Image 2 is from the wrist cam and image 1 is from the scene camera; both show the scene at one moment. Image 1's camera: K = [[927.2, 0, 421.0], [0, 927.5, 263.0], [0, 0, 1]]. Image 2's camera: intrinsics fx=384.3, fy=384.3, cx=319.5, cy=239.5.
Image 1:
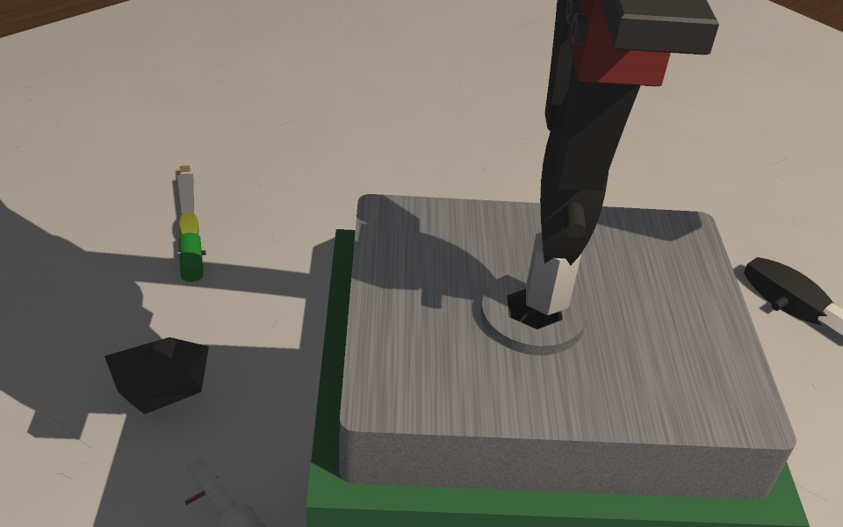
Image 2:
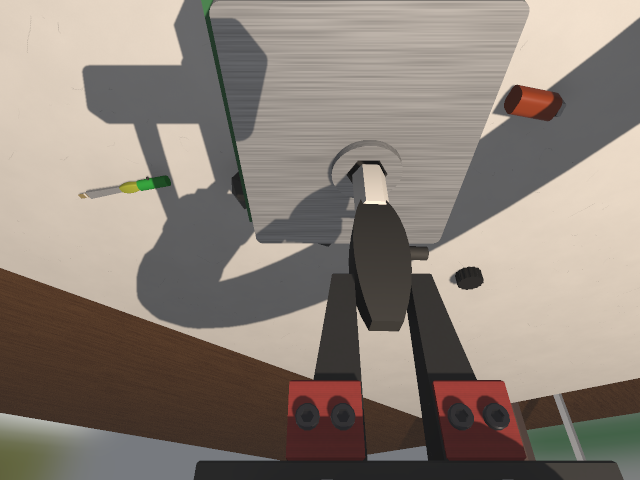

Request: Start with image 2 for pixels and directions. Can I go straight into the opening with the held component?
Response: No. Roll the held component 3.1° counterclockwise, as seen from its back end. Move the held component 2.6 mm to the far side. Then slide it straight in.
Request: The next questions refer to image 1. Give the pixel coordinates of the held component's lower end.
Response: [546, 299]
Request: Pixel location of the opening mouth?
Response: [534, 307]
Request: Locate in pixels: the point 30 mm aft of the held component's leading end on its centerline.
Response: [566, 208]
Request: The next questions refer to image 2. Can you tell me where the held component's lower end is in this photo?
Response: [368, 174]
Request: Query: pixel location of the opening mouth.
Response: [366, 174]
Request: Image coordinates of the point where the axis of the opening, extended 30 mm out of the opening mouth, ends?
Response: [373, 234]
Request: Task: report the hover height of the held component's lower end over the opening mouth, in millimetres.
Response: 3.2 mm
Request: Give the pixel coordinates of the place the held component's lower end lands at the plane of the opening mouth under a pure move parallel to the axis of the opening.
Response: [367, 169]
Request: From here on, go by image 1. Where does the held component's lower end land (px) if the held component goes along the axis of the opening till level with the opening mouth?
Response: [544, 308]
